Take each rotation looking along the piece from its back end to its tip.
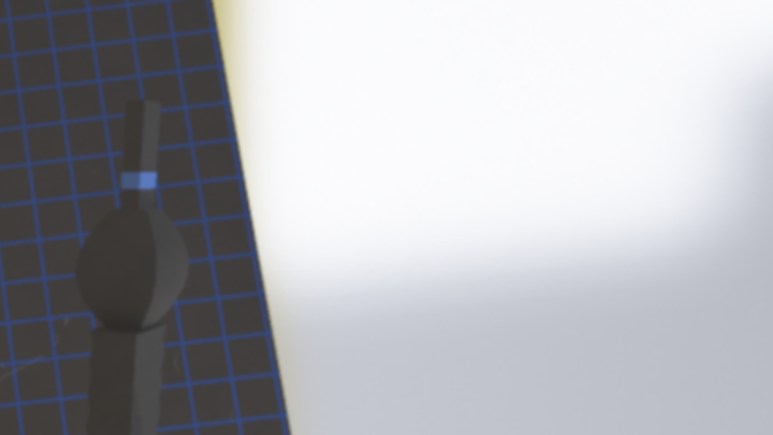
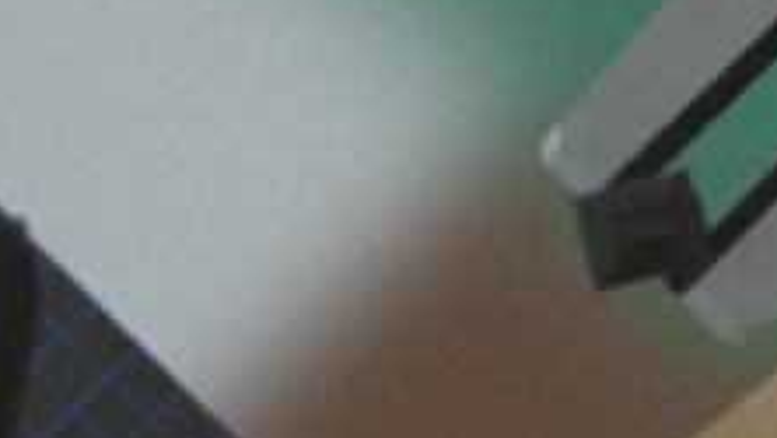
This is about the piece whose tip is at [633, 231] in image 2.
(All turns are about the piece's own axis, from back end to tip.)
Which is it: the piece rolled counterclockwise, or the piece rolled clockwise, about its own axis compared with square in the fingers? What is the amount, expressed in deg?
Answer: Counterclockwise, 31 deg
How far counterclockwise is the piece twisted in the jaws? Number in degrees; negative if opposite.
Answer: 31
